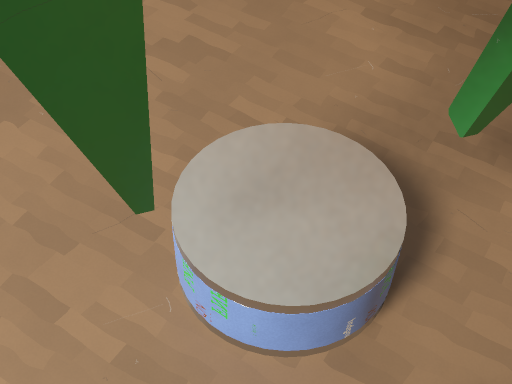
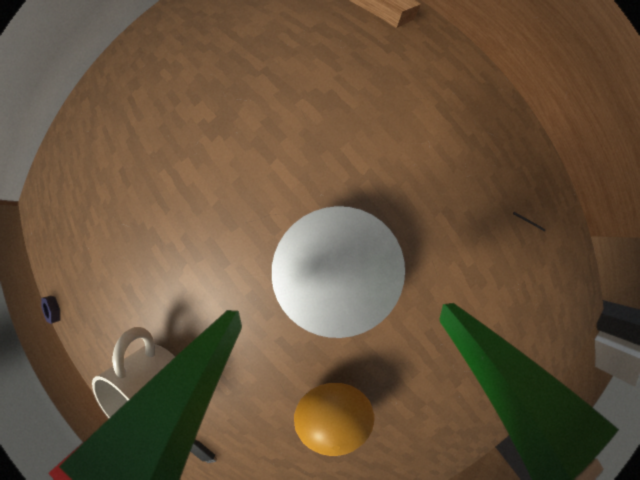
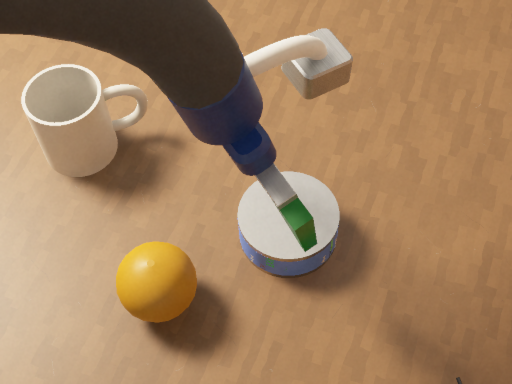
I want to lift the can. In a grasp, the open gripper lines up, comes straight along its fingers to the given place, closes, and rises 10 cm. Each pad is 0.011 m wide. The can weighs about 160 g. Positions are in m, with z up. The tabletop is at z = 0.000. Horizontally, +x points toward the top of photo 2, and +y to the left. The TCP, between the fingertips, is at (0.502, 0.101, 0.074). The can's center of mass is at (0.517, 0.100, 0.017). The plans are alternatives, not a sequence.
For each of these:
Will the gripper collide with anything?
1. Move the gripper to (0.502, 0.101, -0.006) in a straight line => Yes.
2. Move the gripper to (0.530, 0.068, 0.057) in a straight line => No.
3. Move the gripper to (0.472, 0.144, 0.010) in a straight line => Yes.
